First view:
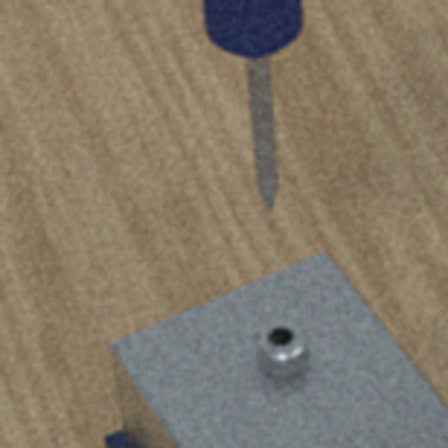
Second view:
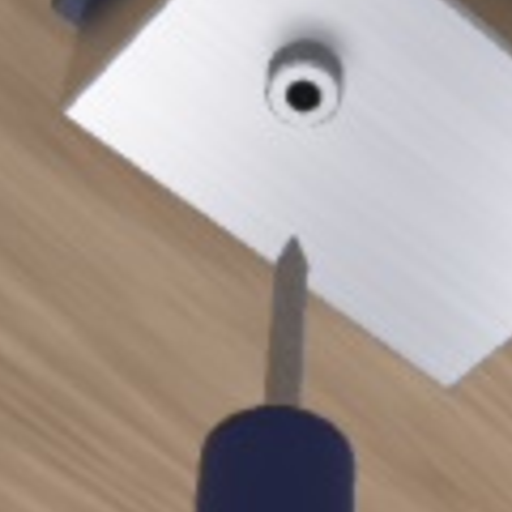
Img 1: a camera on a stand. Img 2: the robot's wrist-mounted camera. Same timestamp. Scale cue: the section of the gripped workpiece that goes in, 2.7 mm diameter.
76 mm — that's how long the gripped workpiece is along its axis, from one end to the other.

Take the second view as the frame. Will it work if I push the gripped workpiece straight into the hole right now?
Yes. It's lined up and straight, so guide it straight in.

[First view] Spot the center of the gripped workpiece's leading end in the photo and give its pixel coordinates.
(270, 211)

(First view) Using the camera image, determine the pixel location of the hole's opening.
(281, 336)

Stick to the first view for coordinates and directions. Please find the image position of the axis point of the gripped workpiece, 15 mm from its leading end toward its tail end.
(261, 112)

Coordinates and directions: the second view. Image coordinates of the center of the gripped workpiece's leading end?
(293, 236)

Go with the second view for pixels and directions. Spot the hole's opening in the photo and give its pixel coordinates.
(303, 96)

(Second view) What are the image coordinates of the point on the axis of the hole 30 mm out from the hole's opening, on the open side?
(289, 301)

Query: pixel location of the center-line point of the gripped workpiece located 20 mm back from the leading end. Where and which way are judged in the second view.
(282, 396)

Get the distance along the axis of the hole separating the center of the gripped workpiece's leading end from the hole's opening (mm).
21.4

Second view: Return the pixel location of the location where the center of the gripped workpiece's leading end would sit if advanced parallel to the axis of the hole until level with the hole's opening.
(303, 96)

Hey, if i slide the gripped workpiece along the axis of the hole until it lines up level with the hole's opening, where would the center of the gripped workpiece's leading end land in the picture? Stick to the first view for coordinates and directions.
(281, 336)
